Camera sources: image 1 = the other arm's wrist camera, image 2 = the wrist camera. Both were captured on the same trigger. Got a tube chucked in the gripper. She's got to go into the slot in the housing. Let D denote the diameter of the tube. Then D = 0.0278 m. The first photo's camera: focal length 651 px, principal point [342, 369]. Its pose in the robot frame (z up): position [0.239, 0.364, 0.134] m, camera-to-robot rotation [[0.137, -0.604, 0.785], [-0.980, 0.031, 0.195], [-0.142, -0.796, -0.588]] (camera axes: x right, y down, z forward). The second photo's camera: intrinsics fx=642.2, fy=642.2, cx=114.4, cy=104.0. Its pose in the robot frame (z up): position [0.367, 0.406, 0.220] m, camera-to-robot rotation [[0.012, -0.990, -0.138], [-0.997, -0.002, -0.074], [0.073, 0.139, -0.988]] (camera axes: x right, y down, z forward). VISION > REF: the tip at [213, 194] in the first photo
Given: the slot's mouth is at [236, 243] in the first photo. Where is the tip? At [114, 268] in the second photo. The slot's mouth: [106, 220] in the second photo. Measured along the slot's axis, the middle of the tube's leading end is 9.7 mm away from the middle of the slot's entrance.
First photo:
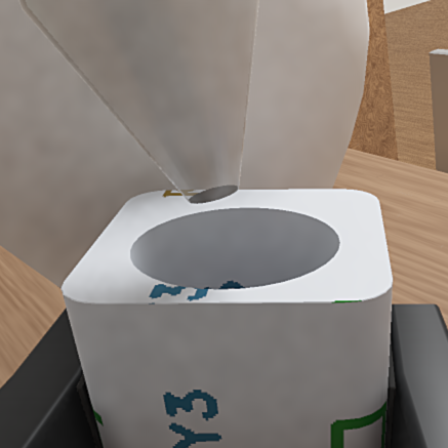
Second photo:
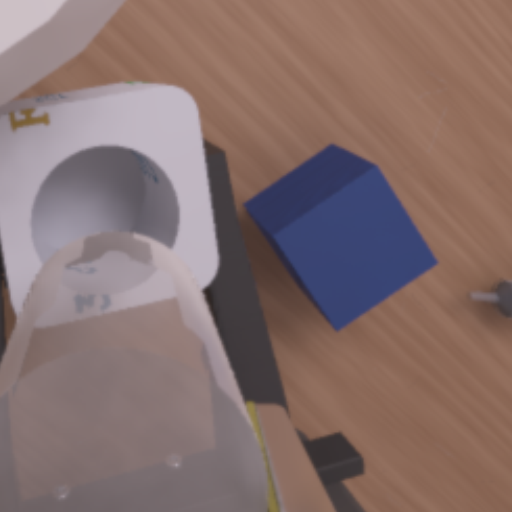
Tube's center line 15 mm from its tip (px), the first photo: [175, 74]
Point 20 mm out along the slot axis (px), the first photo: [223, 101]
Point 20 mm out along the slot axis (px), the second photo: [129, 248]
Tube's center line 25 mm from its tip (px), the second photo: [114, 321]
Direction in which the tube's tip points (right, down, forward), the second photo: [0.00, -0.07, 1.00]
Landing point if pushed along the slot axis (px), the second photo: [105, 253]
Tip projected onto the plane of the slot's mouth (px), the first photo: [221, 261]
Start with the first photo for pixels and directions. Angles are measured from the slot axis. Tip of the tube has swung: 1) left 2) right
2
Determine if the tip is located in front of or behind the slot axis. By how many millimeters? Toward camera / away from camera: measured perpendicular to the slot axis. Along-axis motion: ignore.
6.3 mm in front
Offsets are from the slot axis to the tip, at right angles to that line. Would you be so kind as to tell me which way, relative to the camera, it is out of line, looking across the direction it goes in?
Toward the camera
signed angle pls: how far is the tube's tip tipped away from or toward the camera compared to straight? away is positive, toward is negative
-4°
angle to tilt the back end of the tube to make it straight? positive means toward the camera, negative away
+4°
